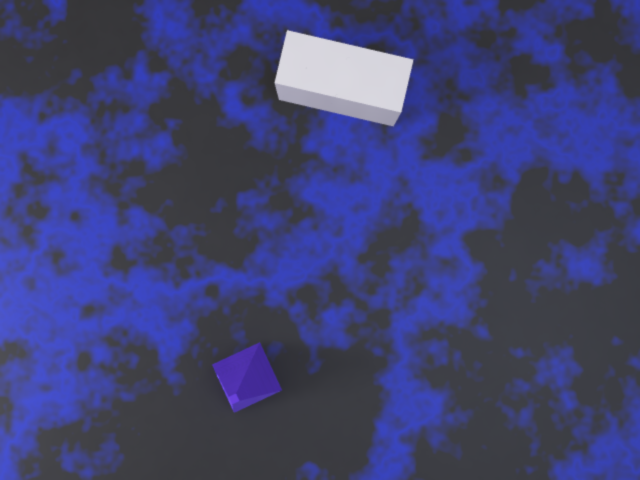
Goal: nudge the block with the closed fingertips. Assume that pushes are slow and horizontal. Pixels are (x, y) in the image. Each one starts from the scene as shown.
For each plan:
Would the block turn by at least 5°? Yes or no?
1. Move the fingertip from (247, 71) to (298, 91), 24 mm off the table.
Yes
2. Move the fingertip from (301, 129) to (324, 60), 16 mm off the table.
Yes
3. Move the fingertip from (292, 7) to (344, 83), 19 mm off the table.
Yes
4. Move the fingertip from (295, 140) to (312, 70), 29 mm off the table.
Yes
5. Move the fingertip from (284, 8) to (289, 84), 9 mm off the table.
Yes
